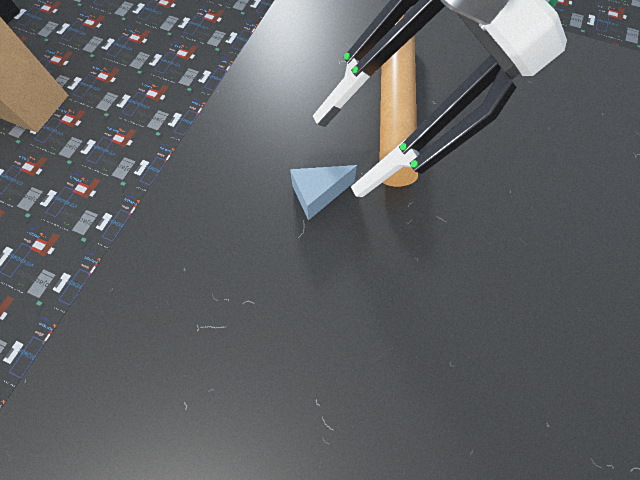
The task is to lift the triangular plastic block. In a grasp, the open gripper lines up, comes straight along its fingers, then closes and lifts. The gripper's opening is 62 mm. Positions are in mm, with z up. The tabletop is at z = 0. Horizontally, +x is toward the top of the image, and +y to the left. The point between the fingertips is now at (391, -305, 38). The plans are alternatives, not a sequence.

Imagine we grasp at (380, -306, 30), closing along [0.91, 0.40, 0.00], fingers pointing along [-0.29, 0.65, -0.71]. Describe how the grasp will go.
It slips out as the fingers close.

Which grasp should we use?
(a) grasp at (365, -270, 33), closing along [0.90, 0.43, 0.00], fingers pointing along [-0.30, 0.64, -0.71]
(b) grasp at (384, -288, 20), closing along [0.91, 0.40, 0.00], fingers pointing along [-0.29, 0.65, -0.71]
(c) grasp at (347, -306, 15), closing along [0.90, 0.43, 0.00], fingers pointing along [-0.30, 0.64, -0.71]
(b)

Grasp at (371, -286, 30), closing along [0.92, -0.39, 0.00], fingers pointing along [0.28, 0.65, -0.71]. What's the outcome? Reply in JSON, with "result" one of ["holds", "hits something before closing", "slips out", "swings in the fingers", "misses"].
{"result": "slips out"}

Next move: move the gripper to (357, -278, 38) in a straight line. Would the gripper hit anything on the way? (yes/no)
no

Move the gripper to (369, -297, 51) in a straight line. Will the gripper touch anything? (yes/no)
no

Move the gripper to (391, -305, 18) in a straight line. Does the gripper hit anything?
No.
